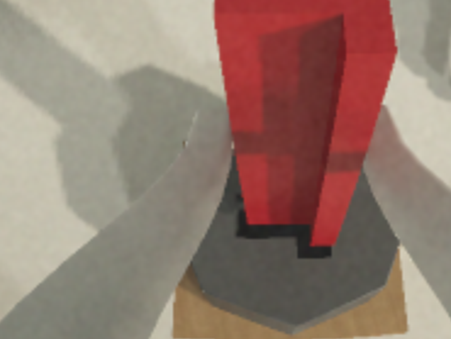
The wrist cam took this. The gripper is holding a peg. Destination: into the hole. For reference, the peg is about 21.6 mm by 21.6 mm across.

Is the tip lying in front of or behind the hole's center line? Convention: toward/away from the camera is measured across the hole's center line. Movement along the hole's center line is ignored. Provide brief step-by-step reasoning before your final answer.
Tip at [290, 207], hole at [282, 216]
Gap along the axis ≈ 3.9 mm
Pushed straight in, it lands at [290, 211]
Its miss has a component of 5.4 px away from the viewer
Scale that way ≈ 3.46 px/mm
Offset = 5.4 / 3.46 = 1.6 mm
So: behind

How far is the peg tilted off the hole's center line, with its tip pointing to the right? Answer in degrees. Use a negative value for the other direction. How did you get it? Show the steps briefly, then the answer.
Tip at [290, 207]
50 mm back along its center line: [294, 129]
If it were straight, that would be at [301, 129]
The difference has a component of 6.9 px to the left
At about 5.42 px/mm, that's 6.9 / 5.42 = 1.3 mm
Its rear end leans asin(1.3 / 50) = 1° that way, so its tip points to the right
So: 1

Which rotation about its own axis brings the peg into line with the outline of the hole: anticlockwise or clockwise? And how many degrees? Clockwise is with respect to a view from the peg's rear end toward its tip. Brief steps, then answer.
Across its tip, its midline runs from [248, 207] to [332, 206]
Matched to the hole, that would run from [248, 207] to [332, 205]
So it's rolled about 1° clockwise
So: 1° anticlockwise

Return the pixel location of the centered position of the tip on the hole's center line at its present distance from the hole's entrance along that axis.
[282, 212]
